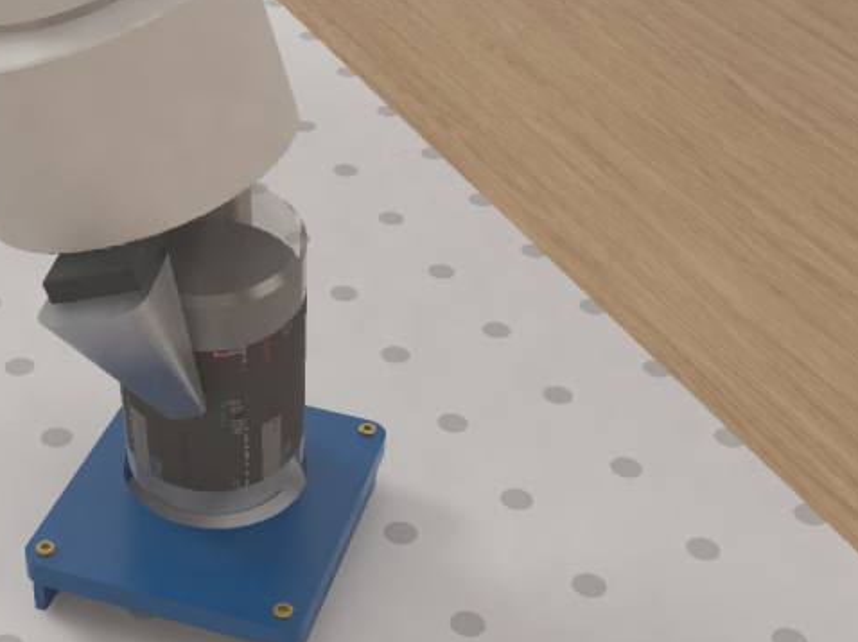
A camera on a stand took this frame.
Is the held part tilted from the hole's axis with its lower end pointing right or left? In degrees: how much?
right, 2°

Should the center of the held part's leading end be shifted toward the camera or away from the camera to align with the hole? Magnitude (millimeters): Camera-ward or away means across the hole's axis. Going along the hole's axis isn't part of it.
away, 0.5 mm

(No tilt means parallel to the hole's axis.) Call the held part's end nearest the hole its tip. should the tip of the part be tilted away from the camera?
no

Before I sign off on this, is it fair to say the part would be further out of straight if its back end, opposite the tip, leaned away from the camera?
No

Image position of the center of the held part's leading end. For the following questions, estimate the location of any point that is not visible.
(216, 452)

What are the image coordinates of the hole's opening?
(216, 466)

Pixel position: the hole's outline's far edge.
(216, 409)

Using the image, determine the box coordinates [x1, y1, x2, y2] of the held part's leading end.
[135, 395, 295, 514]

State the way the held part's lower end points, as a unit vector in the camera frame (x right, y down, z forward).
[-0.01, 0.66, 0.75]
